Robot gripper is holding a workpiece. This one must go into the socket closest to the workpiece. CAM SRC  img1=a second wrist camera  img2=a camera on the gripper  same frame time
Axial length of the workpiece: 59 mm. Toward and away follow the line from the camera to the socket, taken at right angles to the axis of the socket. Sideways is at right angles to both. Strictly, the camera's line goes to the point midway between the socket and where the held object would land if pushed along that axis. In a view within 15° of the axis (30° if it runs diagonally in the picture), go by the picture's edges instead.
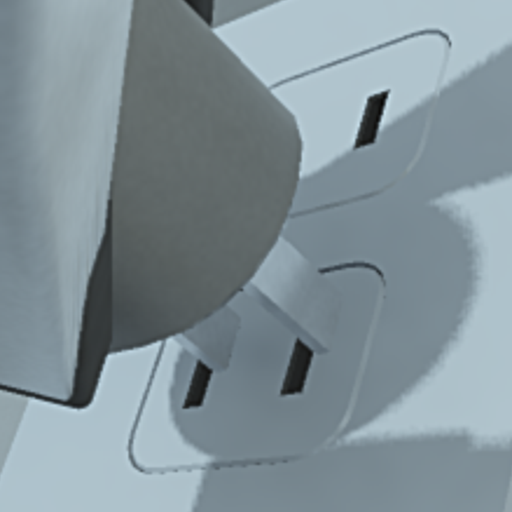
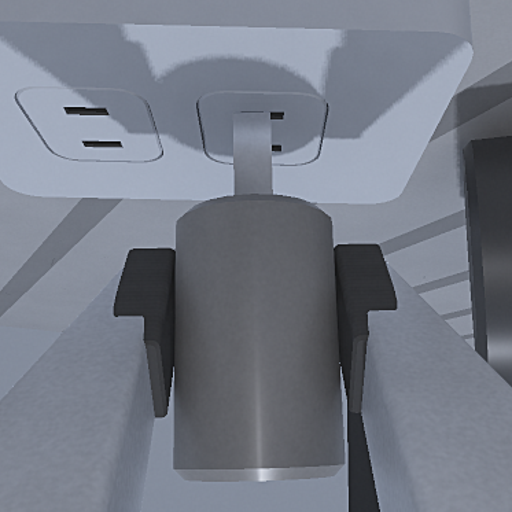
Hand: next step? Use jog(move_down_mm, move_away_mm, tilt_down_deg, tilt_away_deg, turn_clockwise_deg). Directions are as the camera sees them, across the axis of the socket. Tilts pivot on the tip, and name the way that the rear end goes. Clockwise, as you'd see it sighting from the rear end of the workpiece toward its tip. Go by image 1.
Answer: jog(4.4, 2.5, -3, 1, 0)
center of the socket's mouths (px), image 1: (249, 370)
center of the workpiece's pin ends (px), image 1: (280, 337)
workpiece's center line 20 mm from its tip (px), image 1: (149, 224)
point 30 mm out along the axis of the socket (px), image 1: (56, 189)
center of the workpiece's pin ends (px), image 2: (252, 130)
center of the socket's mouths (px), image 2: (262, 132)
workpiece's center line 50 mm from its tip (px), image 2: (258, 418)
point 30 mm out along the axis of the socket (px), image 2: (258, 288)
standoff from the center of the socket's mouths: 2.1 mm
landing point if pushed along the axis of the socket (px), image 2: (252, 119)
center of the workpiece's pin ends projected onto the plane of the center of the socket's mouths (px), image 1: (291, 348)
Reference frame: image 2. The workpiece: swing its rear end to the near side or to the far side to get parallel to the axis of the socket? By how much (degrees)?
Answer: near side, 1 degree
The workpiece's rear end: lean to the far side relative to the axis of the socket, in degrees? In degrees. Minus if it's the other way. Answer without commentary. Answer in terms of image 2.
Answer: 1
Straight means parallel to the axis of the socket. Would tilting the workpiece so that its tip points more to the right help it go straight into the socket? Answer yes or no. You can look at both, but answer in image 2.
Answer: yes
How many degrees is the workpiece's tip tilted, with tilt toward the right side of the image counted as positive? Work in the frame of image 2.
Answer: -3°
